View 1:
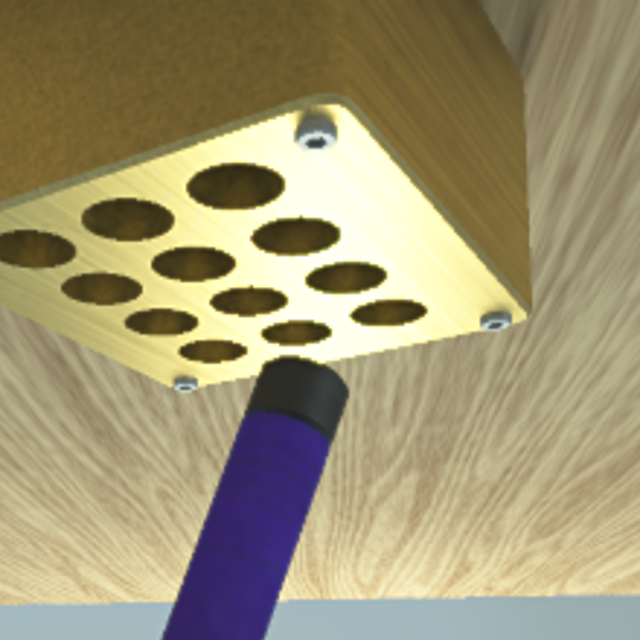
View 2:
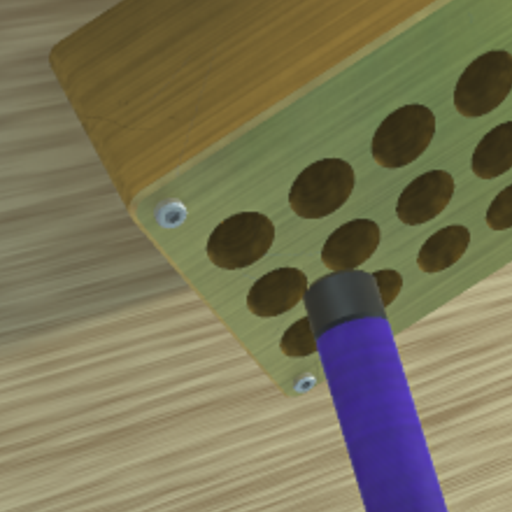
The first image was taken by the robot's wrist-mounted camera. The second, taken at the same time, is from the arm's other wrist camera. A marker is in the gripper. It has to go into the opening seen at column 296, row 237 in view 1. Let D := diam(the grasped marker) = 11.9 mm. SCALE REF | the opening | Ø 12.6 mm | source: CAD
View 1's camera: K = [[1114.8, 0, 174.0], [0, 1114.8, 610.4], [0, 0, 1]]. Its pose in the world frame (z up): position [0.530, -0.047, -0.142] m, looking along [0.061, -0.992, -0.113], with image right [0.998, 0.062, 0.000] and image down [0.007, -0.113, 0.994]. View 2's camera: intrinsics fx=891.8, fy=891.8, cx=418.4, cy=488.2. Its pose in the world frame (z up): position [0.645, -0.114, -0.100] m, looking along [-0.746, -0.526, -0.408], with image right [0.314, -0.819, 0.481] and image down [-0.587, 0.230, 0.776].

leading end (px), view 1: x=307, y=375
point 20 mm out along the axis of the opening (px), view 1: x=297, y=377
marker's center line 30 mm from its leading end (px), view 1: x=230, y=590
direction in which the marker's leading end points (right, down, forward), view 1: [0.34, -0.92, 0.19]
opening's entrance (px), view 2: x=322, y=189
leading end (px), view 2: x=337, y=284
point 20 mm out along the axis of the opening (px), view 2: x=375, y=267
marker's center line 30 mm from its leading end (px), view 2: x=392, y=463
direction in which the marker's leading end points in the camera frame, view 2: [-0.29, -0.94, 0.16]
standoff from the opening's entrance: 22.4 mm
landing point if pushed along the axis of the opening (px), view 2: x=278, y=193
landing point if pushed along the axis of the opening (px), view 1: x=305, y=208

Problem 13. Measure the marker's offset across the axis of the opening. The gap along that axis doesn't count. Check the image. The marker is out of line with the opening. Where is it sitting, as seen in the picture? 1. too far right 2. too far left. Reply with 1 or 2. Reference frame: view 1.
1

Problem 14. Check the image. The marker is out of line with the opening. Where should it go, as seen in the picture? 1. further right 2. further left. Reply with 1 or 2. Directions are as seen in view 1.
2

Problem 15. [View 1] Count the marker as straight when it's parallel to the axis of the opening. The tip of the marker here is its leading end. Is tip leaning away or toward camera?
away

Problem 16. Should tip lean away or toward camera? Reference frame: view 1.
toward

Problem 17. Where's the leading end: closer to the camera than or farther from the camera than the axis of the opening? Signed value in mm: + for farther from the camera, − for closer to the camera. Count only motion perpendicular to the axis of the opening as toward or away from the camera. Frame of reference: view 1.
-8.3

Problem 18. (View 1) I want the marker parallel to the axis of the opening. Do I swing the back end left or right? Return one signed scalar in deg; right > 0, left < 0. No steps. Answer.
+19

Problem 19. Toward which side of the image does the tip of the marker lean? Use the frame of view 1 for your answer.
Right
